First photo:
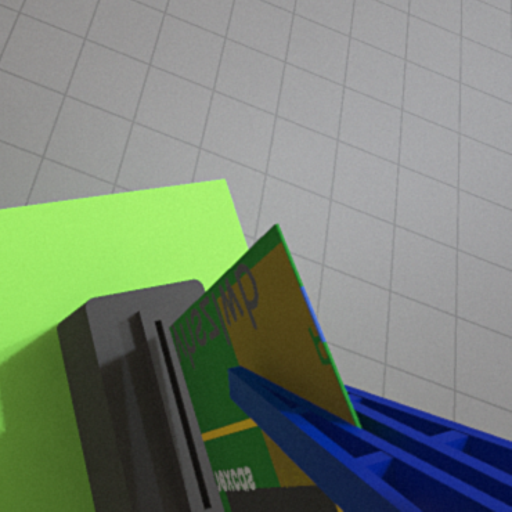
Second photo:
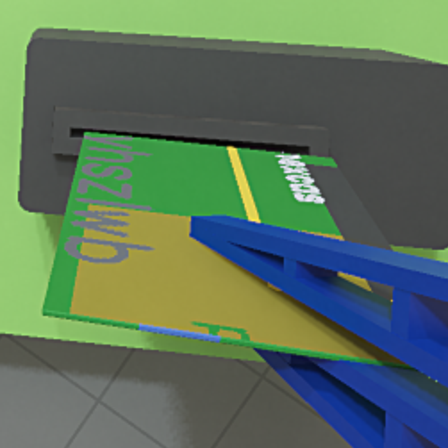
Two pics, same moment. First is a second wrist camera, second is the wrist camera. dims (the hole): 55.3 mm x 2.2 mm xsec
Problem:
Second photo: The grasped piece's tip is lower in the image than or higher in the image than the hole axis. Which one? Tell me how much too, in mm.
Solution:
0.6 mm higher
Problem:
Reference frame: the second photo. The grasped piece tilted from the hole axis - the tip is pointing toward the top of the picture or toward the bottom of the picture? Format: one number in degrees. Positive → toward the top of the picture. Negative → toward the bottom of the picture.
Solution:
6
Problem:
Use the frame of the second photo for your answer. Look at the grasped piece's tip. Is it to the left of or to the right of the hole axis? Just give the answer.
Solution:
right
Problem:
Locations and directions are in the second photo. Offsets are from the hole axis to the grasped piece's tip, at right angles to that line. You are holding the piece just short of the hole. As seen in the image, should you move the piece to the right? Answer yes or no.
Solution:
No
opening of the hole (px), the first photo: (181, 410)
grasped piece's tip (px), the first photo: (197, 416)
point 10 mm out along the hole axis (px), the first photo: (195, 408)
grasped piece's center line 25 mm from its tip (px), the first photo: (224, 405)
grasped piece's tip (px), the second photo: (204, 146)
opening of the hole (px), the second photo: (188, 141)
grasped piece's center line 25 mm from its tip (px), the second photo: (212, 184)
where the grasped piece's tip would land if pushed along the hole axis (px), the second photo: (198, 139)
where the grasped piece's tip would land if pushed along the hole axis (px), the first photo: (186, 418)
